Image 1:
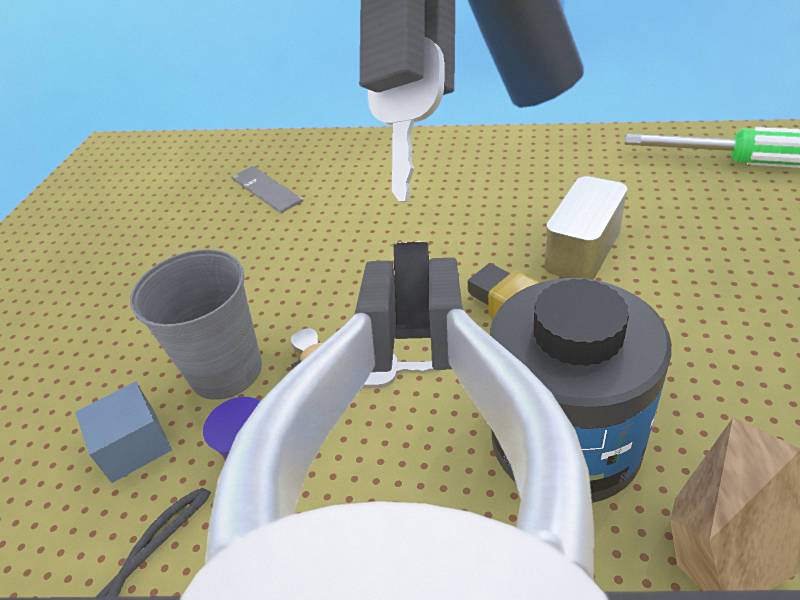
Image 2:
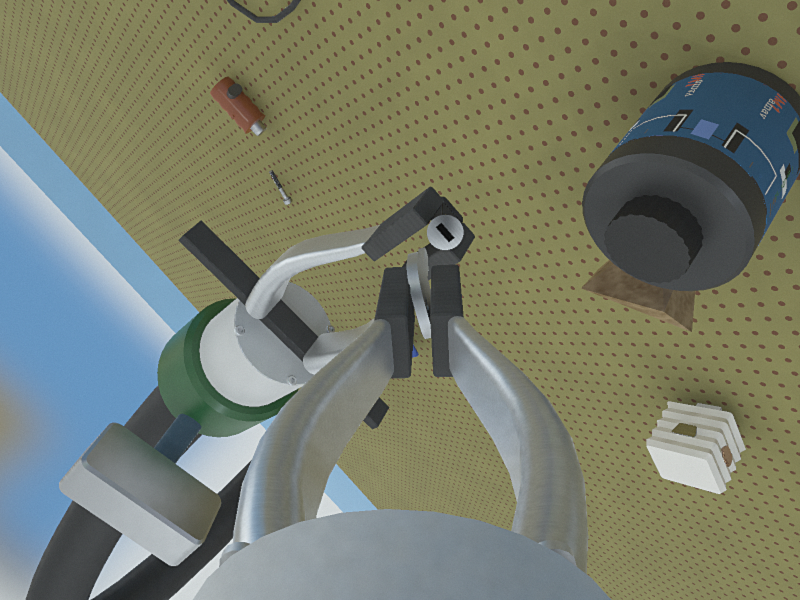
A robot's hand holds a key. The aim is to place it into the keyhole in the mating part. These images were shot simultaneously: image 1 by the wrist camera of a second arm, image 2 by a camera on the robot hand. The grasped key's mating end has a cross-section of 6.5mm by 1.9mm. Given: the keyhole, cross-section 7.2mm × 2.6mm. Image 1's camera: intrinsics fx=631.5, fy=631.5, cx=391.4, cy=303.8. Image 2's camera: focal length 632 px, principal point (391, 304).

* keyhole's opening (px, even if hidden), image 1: (411, 244)
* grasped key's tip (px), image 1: (403, 201)
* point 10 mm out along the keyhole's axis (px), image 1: (409, 209)
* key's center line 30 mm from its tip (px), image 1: (405, 92)
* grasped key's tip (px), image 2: (424, 254)
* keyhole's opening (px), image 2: (445, 232)
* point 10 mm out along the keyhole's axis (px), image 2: (444, 240)
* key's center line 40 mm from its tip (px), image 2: (421, 305)
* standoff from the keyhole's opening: 11.1 mm
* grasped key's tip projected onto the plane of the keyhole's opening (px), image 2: (425, 244)
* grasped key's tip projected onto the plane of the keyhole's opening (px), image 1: (405, 241)
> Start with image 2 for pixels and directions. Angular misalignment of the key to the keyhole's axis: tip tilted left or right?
left
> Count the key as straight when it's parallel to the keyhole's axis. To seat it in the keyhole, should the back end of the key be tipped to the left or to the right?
left
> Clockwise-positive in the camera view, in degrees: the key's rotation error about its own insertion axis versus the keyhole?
27°
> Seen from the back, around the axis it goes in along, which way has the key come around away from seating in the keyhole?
Clockwise
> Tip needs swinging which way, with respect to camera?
Away from the camera.
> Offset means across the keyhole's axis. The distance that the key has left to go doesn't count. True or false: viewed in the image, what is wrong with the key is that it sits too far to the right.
False
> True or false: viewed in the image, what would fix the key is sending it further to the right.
True
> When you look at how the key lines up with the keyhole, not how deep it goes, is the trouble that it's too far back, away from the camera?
Yes
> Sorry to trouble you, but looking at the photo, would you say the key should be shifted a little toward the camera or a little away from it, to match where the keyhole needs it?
toward
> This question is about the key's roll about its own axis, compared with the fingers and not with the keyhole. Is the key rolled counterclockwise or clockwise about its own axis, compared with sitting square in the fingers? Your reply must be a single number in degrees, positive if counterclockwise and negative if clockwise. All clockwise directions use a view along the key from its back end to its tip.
11
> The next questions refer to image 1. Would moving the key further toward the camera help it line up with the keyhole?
No
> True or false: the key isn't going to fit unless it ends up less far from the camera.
False
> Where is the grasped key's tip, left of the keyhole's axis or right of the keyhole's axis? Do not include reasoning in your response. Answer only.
left
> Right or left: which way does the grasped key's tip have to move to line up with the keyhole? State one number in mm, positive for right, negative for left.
1.6
